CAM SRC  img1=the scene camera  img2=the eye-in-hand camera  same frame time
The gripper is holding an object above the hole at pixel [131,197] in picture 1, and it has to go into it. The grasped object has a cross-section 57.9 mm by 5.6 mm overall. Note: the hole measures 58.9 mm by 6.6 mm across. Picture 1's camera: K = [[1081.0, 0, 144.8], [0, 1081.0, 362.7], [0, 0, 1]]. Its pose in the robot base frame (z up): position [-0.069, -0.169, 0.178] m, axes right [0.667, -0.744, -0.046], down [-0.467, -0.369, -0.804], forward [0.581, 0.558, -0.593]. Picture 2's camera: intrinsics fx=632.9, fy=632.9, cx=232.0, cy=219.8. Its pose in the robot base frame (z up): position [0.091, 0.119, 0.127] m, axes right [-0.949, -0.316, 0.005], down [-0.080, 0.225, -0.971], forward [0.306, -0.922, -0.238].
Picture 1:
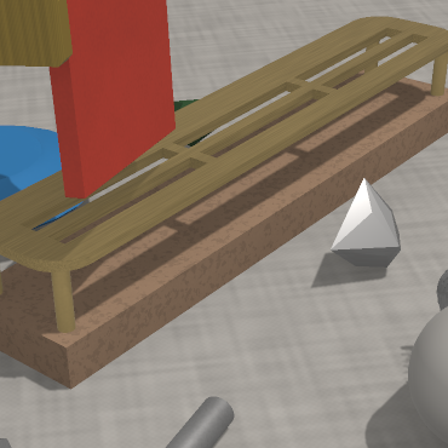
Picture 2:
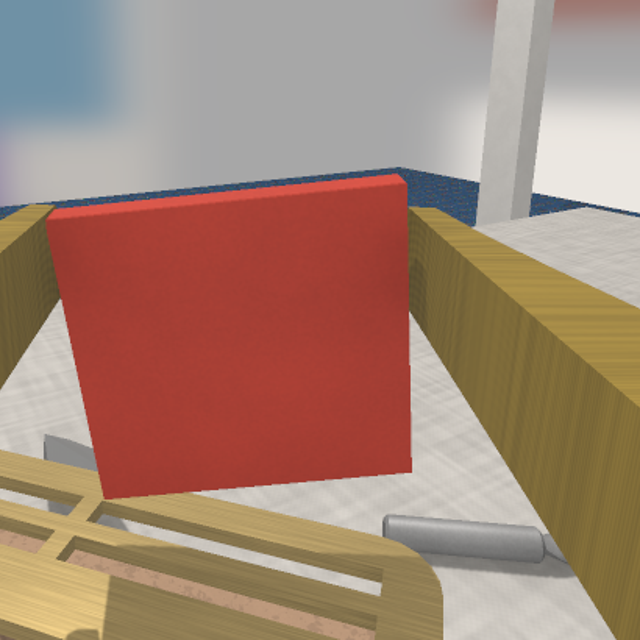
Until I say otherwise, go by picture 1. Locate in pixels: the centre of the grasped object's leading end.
(124, 160)
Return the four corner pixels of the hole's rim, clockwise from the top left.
(47, 236), (190, 157), (207, 163), (64, 244)
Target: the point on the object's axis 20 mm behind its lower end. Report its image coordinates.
(117, 86)
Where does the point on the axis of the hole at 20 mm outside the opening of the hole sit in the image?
(127, 131)
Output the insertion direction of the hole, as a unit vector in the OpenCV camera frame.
[0.05, 0.80, 0.59]
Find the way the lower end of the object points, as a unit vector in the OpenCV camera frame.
[0.08, 0.88, 0.48]
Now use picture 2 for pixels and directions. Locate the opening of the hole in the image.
(227, 543)
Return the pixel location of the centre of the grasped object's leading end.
(256, 476)
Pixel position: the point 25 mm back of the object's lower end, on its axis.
(243, 363)
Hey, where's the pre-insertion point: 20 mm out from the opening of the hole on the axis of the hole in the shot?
(227, 453)
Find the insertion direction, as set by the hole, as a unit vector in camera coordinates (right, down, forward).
[0.00, 0.97, 0.24]
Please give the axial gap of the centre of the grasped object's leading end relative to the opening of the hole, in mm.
14.1 mm
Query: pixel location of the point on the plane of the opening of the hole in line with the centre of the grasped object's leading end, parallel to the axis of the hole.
(255, 539)
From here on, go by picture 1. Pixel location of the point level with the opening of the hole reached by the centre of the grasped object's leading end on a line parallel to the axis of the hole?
(127, 207)
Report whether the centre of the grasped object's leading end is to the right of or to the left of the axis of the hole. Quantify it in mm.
Left, 1.3 mm
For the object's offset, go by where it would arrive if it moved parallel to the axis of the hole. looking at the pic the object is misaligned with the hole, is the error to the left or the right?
to the left
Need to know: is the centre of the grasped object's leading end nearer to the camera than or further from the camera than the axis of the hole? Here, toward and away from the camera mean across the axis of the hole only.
Nearer
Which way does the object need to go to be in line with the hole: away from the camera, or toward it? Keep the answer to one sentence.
It needs to go away from the camera.
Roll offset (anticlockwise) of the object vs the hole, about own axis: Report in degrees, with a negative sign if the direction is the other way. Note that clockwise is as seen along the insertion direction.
18
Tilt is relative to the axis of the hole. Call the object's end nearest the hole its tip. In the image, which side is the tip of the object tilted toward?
Right
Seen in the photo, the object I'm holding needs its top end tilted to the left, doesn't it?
No
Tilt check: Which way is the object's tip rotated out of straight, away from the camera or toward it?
The tip is rotated 8° toward the camera.
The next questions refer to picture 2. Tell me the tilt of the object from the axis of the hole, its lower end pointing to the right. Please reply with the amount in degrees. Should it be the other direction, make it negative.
6
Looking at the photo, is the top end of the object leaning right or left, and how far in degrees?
Left, 6°
